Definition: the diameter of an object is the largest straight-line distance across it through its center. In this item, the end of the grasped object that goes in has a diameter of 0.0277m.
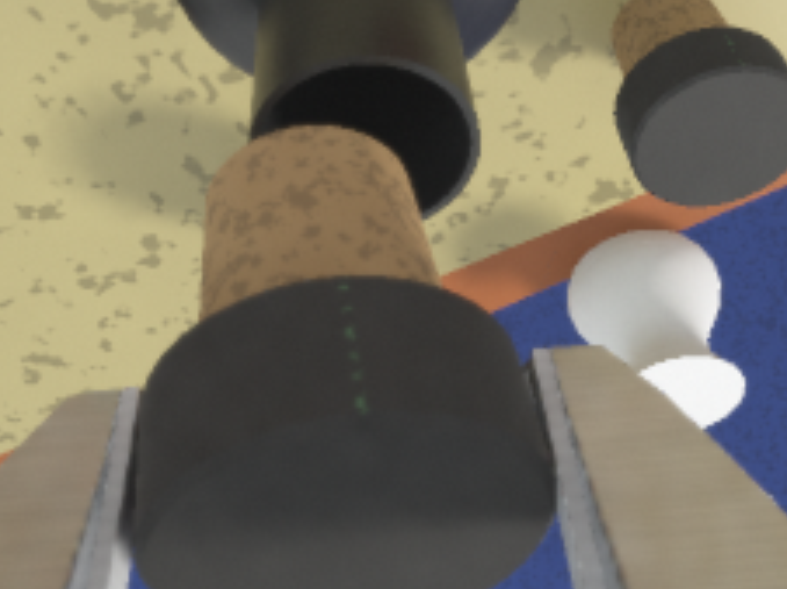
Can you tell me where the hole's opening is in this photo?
(365, 151)

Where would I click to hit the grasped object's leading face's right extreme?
(410, 195)

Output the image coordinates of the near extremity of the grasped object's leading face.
(304, 126)

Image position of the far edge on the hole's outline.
(365, 228)

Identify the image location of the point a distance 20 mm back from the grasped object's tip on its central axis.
(325, 331)

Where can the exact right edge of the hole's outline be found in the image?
(470, 148)

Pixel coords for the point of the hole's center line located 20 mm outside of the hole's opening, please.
(372, 261)

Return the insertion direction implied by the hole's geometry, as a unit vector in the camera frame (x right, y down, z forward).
[-0.06, -0.64, 0.77]

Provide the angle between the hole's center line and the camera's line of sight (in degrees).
40

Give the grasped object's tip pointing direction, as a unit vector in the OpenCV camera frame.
[-0.15, -0.64, 0.75]

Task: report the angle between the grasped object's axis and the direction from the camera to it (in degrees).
44

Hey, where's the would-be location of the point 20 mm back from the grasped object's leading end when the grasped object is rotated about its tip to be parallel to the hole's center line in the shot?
(309, 330)

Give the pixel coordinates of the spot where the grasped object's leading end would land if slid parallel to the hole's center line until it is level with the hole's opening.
(309, 156)

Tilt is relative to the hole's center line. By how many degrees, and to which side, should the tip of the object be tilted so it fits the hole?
5° to the right

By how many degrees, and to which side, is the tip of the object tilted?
5° to the left

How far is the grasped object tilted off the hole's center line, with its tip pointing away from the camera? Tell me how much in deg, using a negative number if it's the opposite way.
-1

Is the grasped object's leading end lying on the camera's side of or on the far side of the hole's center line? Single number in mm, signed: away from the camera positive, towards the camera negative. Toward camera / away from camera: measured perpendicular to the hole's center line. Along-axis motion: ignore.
0.5
